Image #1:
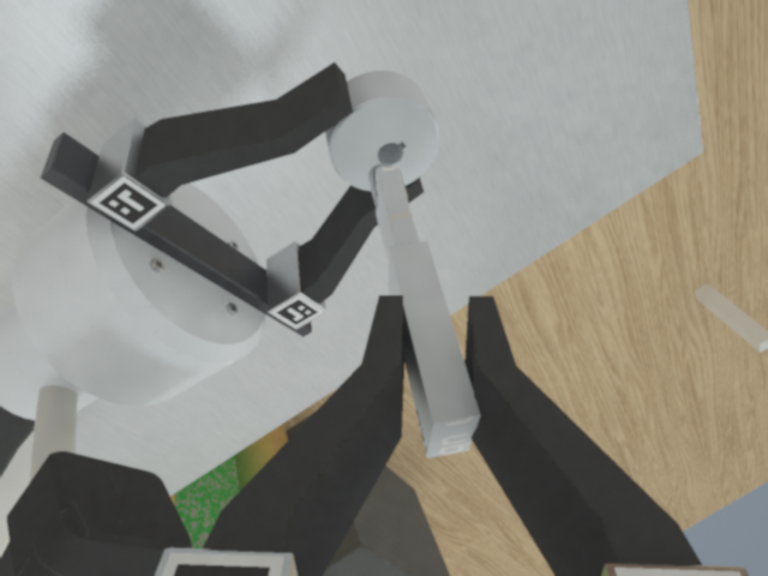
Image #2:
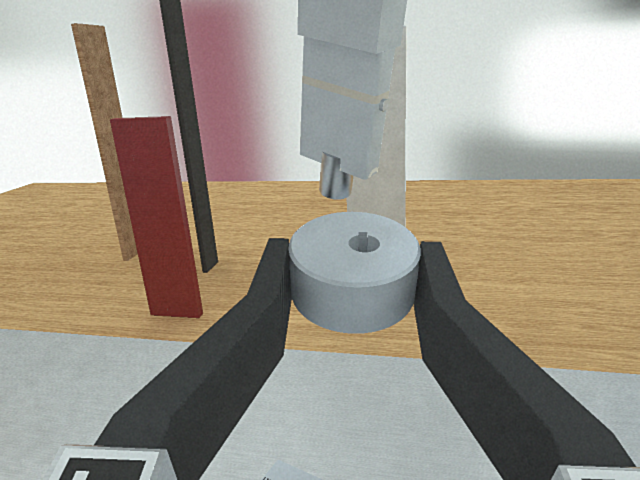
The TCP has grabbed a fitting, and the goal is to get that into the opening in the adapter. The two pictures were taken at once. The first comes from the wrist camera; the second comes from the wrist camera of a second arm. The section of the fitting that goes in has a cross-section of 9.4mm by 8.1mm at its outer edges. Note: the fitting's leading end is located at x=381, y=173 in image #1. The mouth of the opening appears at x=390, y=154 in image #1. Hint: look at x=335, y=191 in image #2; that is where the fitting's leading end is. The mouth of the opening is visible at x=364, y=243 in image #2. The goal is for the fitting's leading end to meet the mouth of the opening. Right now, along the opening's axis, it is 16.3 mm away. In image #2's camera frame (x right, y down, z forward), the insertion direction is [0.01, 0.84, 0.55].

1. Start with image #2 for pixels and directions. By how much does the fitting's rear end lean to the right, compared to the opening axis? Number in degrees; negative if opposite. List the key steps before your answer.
Tip at x=335, y=191
30 mm back along its center line: x=345, y=67
If it were straight, that would be at x=336, y=65
The difference has a component of 9.4 px to the right
At about 4.73 px/mm, that's 9.4 / 4.73 = 2.0 mm
Its rear end leans asin(2.0 / 30) = 4° that way, so its tip points to the left
So: +4
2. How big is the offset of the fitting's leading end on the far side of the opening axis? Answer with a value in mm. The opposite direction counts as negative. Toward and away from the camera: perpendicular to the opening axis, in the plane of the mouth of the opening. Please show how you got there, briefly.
Image #2: tip at x=335, y=191, opening at x=364, y=243
Image #1: tip at x=381, y=173, opening at x=390, y=154
Let g be the gap along the axis, d the offset away from image #2's camera, and s the offset to the right in image #2
s ≈ -7.8 mm
In image #2 it looks 12.4 mm out along the axis: 0.83 g + 0.56 d + 0.02 s = 12.4
In image #1 it looks -4.1 mm across the axis (right is positive): 0.95 d + 0.32 s = -4.1
Solving: g = 16.3 mm, d = -1.7 mm
So: -1.7
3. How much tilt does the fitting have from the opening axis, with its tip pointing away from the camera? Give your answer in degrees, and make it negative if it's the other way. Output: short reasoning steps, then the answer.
If it were straight, the fitting would be seen about 62° from end-on
It's seen about 60° from end-on
Its rear end leans 62 - 60 = 2° nearer to the camera, so its tip points further from the camera
So: +2
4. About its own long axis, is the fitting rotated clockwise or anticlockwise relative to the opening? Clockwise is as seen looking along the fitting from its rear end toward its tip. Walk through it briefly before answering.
Across its tip, its midline runs from x=323, y=186 to x=348, y=196
Matched to the opening, that would run from x=319, y=190 to x=350, y=192
So it's rolled about 36° clockwise
So: Clockwise
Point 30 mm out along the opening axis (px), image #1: x=410, y=217
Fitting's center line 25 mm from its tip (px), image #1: x=398, y=237
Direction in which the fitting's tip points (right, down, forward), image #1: [-0.19, -0.79, 0.58]
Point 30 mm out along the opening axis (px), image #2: x=369, y=136
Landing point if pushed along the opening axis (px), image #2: x=334, y=245
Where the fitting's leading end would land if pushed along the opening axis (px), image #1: x=372, y=141
